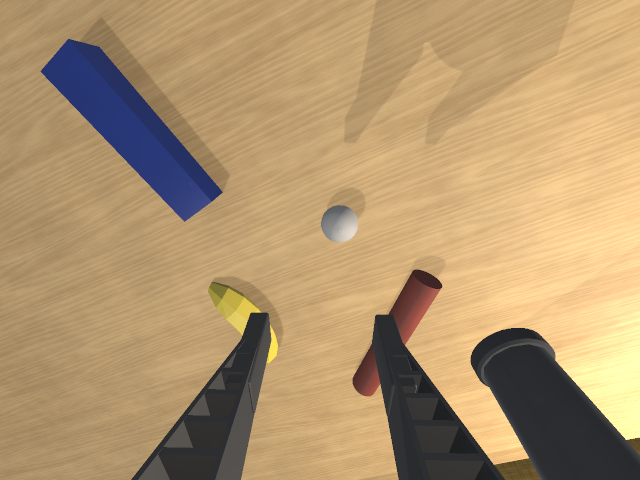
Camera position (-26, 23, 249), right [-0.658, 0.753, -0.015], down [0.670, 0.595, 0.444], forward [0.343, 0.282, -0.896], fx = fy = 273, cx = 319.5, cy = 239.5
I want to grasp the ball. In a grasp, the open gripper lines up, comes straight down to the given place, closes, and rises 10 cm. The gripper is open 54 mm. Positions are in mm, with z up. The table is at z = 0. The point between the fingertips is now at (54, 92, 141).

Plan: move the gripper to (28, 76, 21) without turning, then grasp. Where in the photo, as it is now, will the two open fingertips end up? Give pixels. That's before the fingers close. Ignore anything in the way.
(298, 200) and (360, 201)

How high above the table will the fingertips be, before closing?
21 mm

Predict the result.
A finger catches its edge, and pushes it aside.
